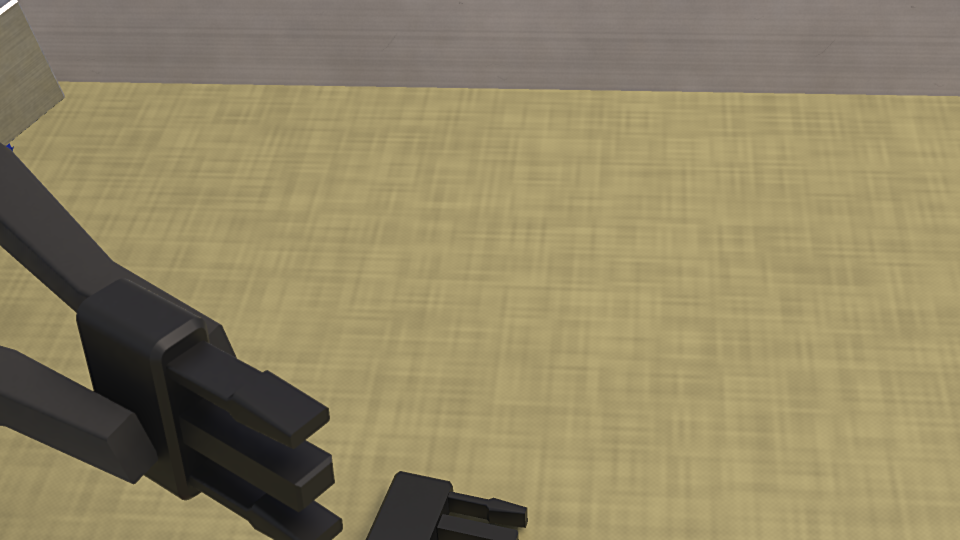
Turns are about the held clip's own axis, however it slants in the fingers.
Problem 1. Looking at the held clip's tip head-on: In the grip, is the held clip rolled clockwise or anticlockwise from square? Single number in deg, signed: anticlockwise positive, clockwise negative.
-13
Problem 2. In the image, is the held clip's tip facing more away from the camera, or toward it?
toward
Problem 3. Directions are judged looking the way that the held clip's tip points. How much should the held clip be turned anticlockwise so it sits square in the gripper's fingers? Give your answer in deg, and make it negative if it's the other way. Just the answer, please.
-13
